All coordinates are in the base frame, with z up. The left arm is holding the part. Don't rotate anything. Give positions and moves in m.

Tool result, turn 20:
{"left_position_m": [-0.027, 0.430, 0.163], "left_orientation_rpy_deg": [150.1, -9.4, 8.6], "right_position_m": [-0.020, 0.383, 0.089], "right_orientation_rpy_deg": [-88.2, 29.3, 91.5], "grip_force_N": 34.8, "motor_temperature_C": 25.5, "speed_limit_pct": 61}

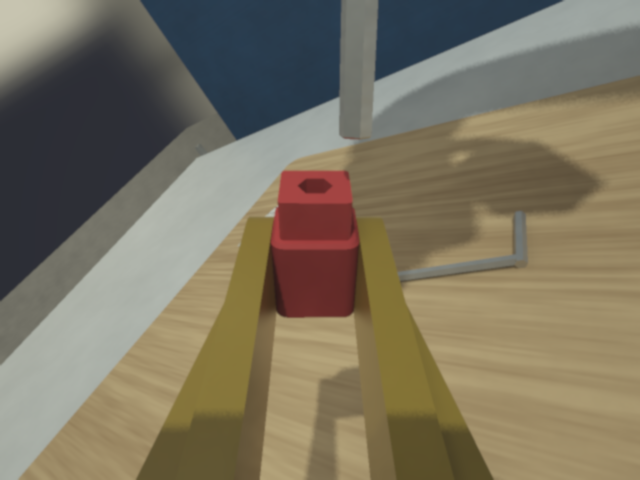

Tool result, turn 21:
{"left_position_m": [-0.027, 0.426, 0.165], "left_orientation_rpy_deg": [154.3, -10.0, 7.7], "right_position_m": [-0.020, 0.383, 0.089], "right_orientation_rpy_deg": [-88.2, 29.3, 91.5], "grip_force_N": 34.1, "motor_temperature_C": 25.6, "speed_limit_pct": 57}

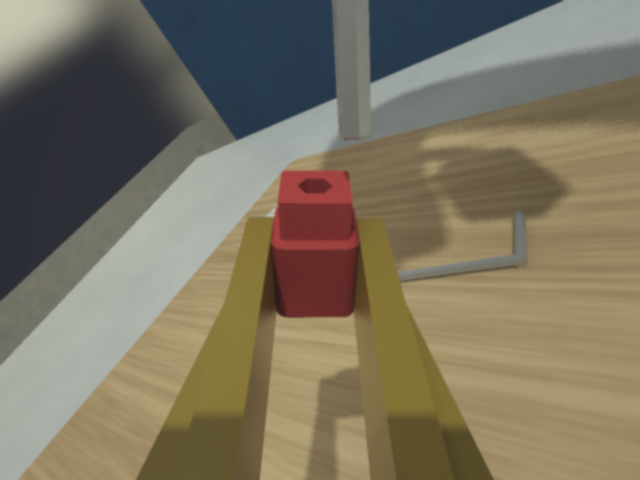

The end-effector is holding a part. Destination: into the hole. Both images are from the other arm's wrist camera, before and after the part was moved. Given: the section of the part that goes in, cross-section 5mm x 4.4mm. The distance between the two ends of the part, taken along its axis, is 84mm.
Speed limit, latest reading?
57%

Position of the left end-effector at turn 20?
[-0.027, 0.430, 0.163]
